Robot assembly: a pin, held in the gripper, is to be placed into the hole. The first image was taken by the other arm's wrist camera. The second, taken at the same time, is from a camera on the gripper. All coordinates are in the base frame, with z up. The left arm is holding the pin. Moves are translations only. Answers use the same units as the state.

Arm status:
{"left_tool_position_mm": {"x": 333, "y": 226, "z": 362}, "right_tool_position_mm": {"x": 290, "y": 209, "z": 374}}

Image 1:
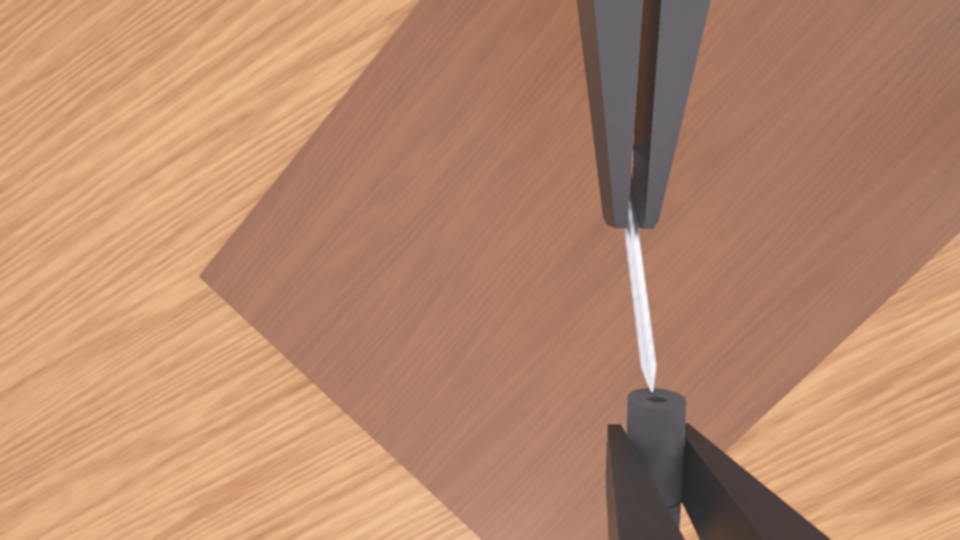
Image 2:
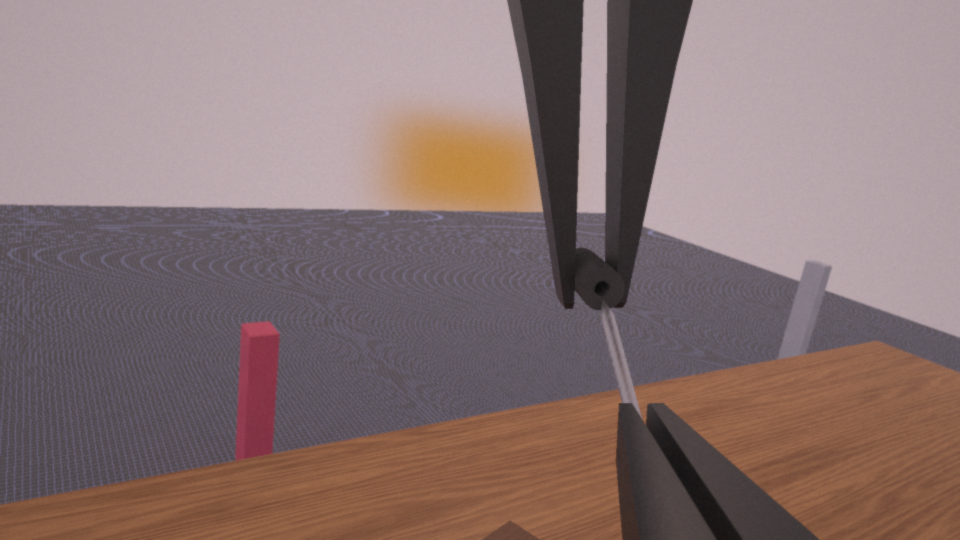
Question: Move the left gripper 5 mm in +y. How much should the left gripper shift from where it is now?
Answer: {"x": 0, "y": 5, "z": 0}
